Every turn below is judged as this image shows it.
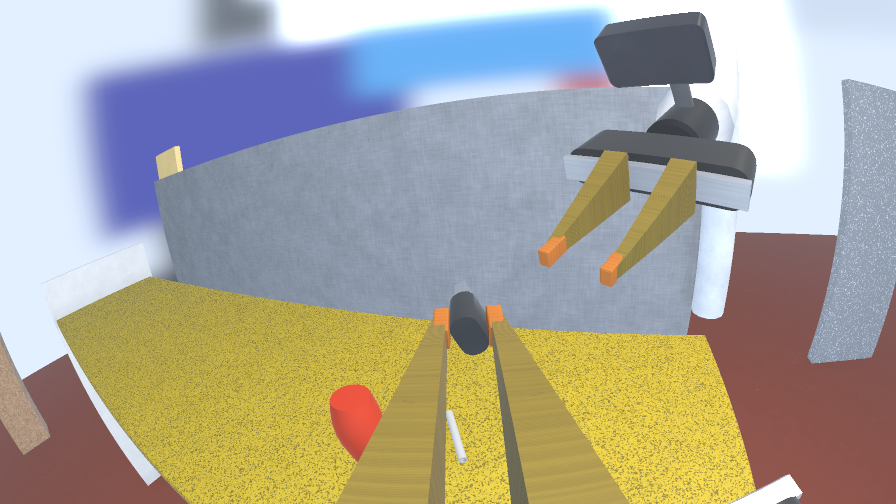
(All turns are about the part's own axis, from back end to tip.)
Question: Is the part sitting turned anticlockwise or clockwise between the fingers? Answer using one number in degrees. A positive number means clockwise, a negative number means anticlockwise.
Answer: -26
